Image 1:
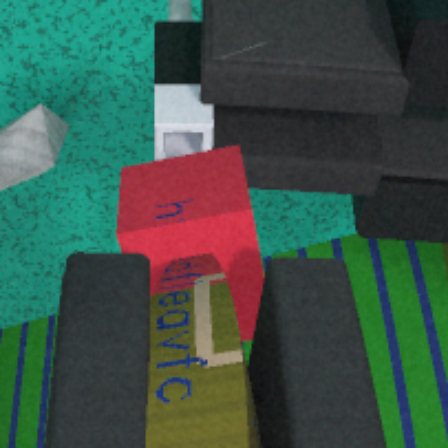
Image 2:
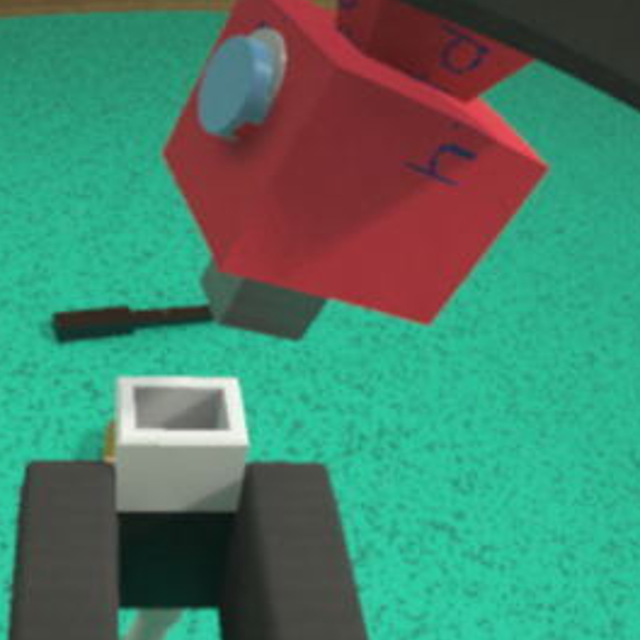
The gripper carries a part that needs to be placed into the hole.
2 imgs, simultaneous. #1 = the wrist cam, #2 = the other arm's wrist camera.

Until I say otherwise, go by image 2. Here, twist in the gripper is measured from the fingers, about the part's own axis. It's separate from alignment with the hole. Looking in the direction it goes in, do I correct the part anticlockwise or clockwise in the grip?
clockwise
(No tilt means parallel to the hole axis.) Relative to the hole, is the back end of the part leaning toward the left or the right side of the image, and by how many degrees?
Toward the right side, 20.4 degrees
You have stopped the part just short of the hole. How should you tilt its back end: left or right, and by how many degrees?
Left, 20.4°
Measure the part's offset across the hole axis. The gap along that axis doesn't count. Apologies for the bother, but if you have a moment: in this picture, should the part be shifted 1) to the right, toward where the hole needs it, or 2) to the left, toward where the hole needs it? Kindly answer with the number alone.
2
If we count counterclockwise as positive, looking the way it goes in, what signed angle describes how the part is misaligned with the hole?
12.1°
